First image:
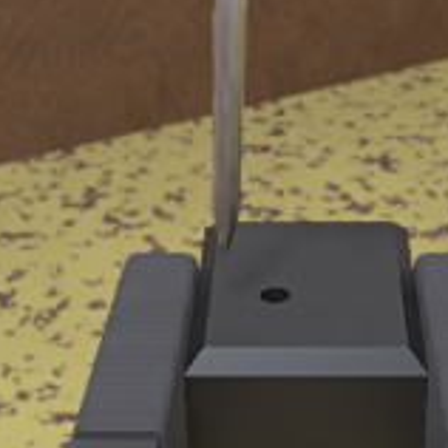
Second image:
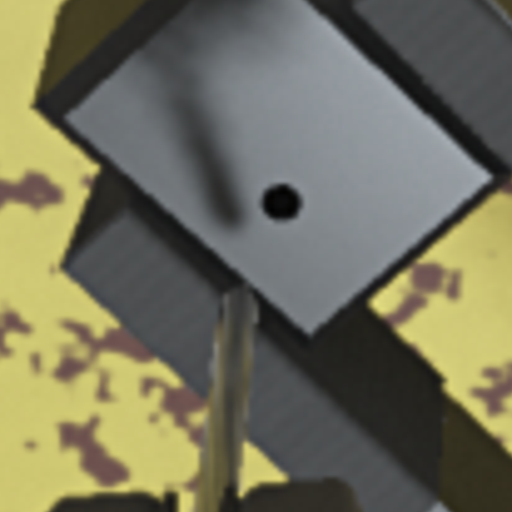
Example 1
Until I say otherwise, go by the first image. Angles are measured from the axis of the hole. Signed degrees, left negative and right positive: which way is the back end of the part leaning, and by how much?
+3°
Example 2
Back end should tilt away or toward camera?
toward
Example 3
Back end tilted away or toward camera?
away
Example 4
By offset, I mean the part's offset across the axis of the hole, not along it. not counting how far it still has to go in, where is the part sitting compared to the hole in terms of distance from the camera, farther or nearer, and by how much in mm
nearer, 0.8 mm
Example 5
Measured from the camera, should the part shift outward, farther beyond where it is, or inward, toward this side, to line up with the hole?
Outward
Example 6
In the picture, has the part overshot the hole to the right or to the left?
It has overshot to the left.
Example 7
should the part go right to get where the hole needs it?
yes
